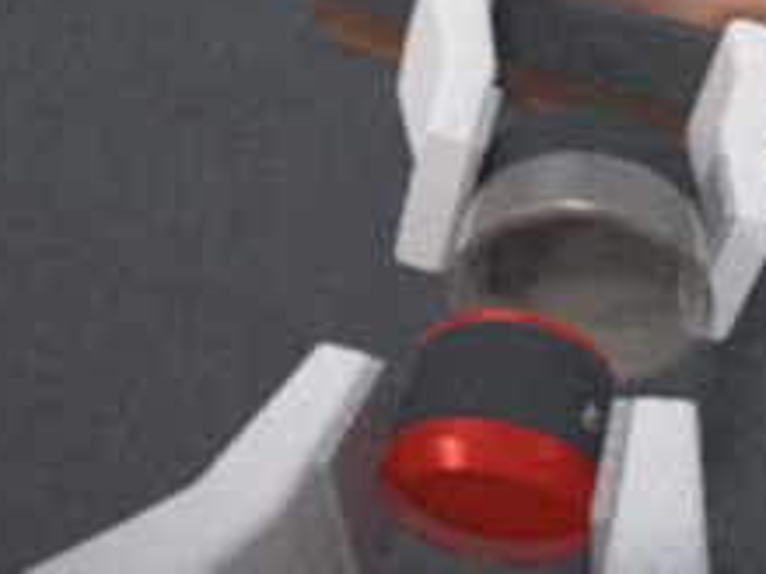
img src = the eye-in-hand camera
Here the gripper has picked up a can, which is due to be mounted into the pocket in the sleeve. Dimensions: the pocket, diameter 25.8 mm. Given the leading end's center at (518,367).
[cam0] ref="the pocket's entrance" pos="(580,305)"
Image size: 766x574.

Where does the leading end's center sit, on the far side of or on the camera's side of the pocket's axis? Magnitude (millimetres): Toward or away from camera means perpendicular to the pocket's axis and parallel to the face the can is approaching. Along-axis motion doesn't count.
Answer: 3 mm to the far side
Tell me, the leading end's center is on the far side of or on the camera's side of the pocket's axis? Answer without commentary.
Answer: far side
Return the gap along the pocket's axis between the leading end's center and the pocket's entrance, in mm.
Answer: 10
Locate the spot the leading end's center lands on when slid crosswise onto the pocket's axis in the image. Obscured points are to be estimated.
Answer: (577,359)
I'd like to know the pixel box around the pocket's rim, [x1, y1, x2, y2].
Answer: [475, 227, 686, 373]
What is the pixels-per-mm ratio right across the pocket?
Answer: 8.3
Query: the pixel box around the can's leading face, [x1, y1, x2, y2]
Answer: [438, 311, 599, 416]
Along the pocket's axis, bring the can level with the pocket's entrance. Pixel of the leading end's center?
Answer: (525,313)
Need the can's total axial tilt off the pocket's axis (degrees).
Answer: 2
